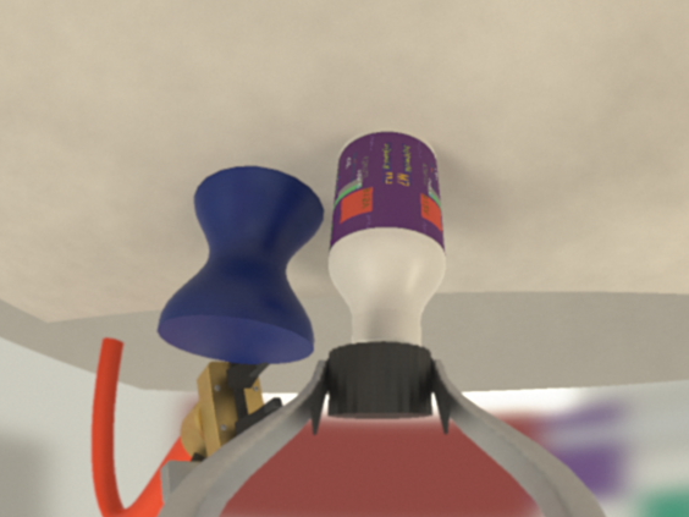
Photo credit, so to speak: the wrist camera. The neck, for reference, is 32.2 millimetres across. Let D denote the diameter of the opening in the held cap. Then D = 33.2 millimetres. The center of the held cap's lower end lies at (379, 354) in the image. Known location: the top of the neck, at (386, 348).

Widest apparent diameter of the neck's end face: 66 px
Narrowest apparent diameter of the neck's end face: 19 px
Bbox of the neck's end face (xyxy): [353, 338, 419, 357]
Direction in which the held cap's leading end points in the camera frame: [-0.01, -0.97, 0.25]
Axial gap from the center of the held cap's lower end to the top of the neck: 11.7 mm
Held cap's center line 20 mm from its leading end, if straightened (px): (379, 407)
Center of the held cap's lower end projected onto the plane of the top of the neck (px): (380, 325)
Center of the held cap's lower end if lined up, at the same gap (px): (386, 373)

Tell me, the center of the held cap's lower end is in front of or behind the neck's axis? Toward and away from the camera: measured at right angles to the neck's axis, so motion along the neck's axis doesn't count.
In front

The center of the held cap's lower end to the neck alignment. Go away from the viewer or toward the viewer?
Away
